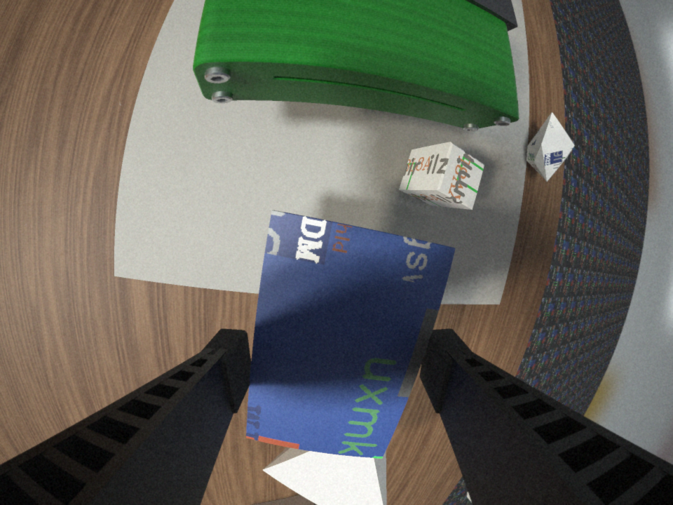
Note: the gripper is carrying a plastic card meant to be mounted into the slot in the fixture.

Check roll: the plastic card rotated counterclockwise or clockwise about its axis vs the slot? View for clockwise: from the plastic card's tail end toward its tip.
Counterclockwise
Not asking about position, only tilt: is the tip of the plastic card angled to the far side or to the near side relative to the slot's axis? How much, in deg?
4° to the far side
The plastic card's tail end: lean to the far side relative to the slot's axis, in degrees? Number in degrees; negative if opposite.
-4
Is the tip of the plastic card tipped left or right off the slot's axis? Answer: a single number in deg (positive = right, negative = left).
10
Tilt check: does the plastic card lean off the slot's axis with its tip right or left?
Right
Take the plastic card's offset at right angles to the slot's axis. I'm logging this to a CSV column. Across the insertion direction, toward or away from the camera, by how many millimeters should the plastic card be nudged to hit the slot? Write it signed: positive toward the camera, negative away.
7.3
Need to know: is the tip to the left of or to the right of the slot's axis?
Left
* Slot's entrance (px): x=383, y=90
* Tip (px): x=367, y=228
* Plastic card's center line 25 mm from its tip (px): x=348, y=312
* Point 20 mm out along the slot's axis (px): x=384, y=166
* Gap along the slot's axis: 36.6 mm
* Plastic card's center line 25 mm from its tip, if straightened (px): x=364, y=312
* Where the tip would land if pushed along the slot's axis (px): x=368, y=99
